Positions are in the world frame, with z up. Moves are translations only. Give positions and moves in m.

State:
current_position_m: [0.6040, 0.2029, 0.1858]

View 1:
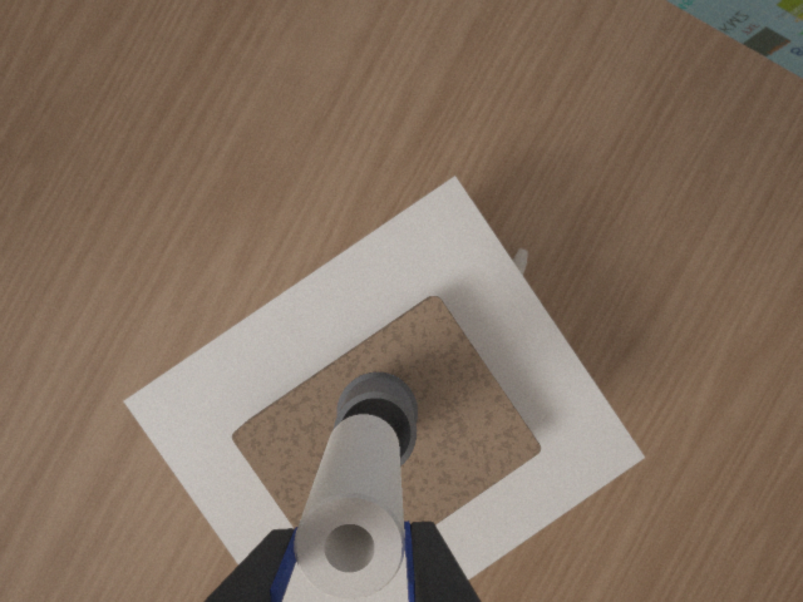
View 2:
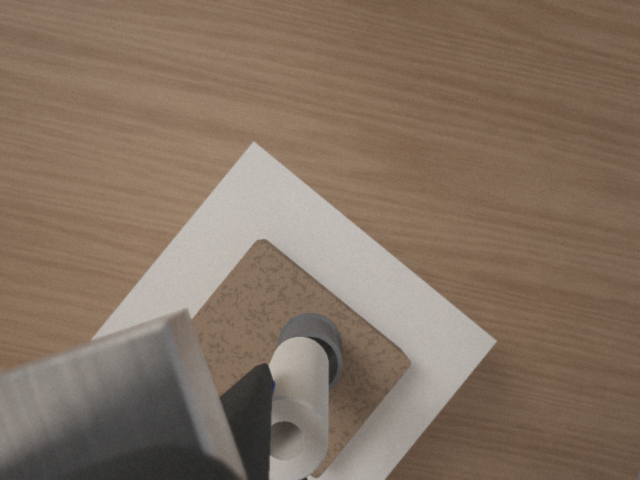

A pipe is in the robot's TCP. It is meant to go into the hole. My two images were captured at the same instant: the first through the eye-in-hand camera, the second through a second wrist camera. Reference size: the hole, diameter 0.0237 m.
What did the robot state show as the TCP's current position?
[0.6040, 0.2029, 0.1858]
